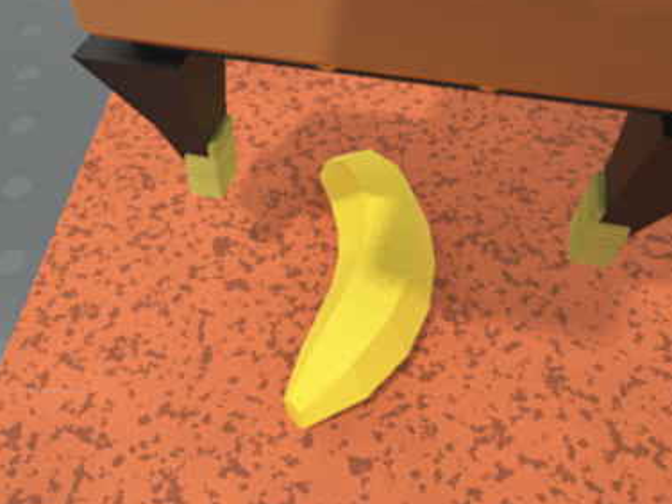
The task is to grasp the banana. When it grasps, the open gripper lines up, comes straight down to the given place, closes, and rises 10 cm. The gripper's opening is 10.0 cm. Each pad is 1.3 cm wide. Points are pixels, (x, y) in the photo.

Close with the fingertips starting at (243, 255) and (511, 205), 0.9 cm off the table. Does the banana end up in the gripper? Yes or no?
Yes
